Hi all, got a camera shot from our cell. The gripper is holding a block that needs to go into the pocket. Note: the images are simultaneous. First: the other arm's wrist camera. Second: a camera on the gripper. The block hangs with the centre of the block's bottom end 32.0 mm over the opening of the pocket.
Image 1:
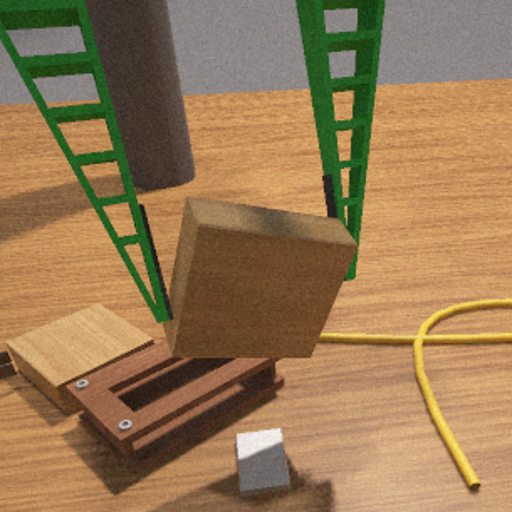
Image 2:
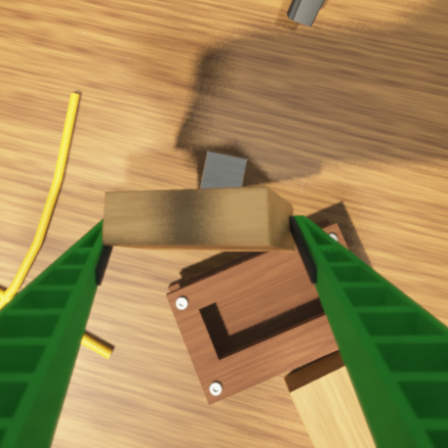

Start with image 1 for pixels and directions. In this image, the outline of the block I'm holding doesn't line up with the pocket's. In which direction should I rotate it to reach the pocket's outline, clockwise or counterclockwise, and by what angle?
Counterclockwise, 21.6°.
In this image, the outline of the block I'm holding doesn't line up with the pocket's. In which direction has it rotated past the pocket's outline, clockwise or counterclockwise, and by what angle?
Clockwise, 21.6°.
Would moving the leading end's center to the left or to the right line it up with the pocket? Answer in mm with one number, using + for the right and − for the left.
-26
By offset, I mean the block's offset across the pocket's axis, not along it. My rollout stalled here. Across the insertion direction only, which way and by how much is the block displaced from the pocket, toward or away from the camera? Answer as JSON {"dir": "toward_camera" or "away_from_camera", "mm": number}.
{"dir": "toward_camera", "mm": 35}
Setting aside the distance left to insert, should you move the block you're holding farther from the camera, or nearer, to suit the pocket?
Farther
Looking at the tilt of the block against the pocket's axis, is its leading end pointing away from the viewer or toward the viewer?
Away
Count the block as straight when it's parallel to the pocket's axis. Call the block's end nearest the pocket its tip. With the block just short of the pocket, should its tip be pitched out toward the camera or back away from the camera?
Out toward the camera
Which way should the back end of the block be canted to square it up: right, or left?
It should be canted left.
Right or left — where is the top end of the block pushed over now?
It is pushed over to the right.
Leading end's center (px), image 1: (239, 343)
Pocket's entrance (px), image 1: (180, 369)
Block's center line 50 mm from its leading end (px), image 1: (275, 226)
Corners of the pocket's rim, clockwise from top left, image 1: (107, 388), (219, 333), (248, 352), (134, 412)
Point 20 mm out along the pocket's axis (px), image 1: (172, 333)
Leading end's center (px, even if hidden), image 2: (225, 229)
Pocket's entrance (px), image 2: (271, 308)
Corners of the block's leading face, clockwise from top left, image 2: (163, 209), (291, 207), (294, 250), (162, 249)
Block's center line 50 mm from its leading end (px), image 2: (182, 217)
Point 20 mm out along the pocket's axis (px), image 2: (277, 320)
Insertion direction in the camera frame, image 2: [0.04, 0.14, 0.99]
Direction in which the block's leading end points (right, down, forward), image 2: [0.35, 0.30, 0.89]
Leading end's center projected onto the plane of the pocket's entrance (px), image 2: (221, 221)
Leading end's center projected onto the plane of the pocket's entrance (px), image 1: (248, 406)
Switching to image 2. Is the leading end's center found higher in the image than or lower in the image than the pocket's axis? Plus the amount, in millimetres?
Higher, 38 mm
